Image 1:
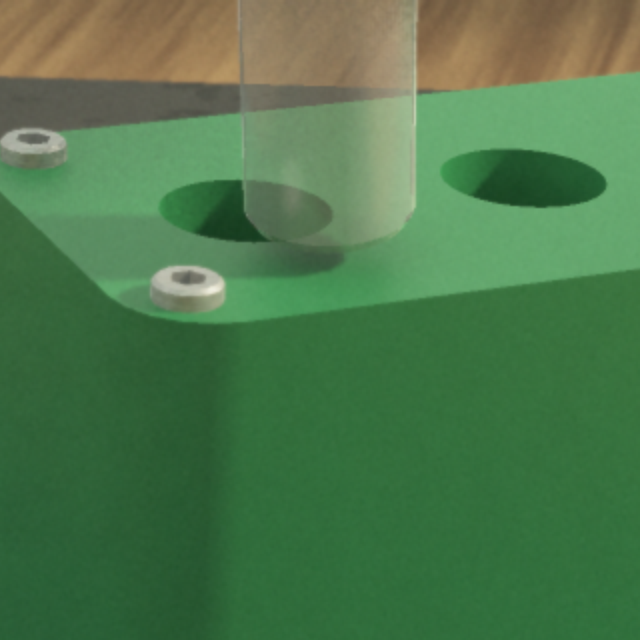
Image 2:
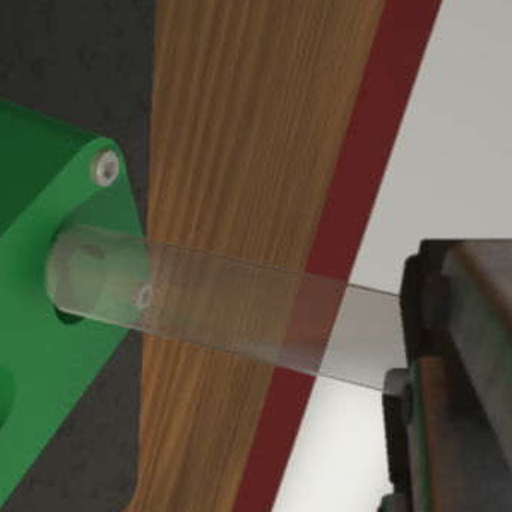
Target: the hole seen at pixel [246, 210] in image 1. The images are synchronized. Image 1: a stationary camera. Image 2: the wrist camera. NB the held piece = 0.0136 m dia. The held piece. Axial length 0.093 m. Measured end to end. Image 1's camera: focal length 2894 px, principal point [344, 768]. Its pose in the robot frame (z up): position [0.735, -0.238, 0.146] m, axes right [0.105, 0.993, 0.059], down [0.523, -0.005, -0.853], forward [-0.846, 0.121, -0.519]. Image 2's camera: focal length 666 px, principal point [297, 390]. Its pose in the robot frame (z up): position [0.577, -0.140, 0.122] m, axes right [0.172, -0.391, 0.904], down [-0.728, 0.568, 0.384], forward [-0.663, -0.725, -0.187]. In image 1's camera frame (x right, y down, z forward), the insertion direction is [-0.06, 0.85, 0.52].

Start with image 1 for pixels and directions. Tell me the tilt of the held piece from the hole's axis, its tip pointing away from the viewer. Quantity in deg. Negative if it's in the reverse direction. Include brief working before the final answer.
If it were straight, the held piece would be seen about 69° from end-on
It's seen about 62° from end-on
Its rear end leans 69 - 62 = 7° toward the viewer, so its tip points away from the viewer
Answer: +7
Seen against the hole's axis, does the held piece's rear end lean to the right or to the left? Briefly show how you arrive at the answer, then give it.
Tip at [329, 215]
10 mm back along its center line: [328, 99]
If it were straight, that would be at [336, 93]
The difference has a component of 8.4 px to the left
At about 12.88 px/mm, that's 8.4 / 12.88 = 0.7 mm
Its rear end leans asin(0.7 / 10) = 4° that way, so its tip points to the right
Answer: Left
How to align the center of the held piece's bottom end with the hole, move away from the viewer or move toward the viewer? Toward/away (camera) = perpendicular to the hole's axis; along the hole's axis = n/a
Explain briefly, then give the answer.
Image 1: tip at [329, 215], hole at [246, 210]
Image 2: tip at [69, 267], hole at [81, 285]
Let g be the gap along the axis, d the offset away from image 1's camera, and s the offset to the right in image 1
s ≈ 6.8 mm
In image 1 it looks -0.1 mm out along the axis: 0.94 g + 0.35 d - 0.01 s = -0.1
In image 2 it looks -1.8 mm across the axis (down is positive): 0.82 d + 0.58 s = -1.8
Solving: g = 2.6 mm, d = -7.0 mm
Answer: Away
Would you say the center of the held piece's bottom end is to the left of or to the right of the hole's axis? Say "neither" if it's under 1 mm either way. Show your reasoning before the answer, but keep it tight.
Tip at [329, 215], hole at [246, 210]
Gap along the axis ≈ 2.5 mm
Pushed straight in, it lands at [327, 245]
Its miss has a component of 83.4 px to the right
Scale that way ≈ 12.34 px/mm
Offset = 83.4 / 12.34 = 6.8 mm
Answer: Right
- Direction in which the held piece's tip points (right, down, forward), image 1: [0.01, 0.78, 0.63]
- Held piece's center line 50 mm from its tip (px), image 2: [385, 342]
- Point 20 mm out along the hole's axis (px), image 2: [185, 328]
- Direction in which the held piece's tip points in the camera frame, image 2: [-0.95, -0.25, 0.21]
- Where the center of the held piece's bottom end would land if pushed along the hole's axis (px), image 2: [55, 261]
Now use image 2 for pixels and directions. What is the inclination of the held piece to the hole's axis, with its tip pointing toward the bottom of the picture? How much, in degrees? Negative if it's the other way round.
+8
